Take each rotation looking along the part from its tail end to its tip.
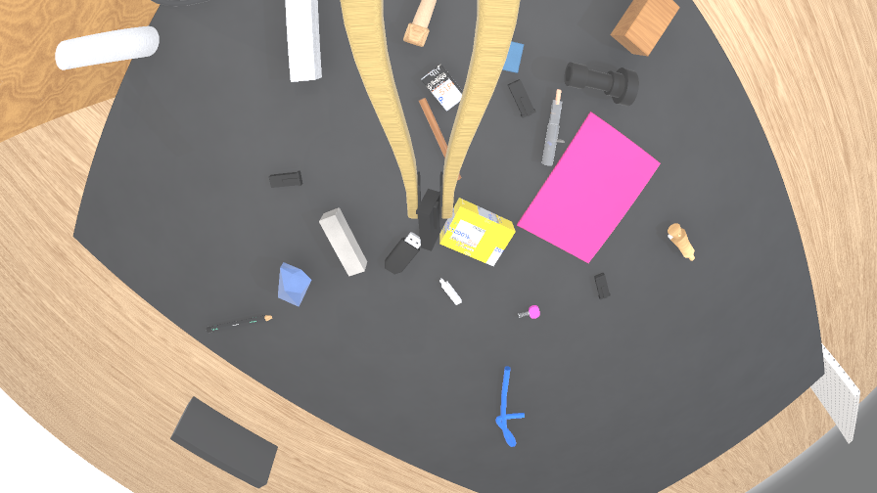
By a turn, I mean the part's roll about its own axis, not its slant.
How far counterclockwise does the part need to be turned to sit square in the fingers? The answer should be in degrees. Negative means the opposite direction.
22
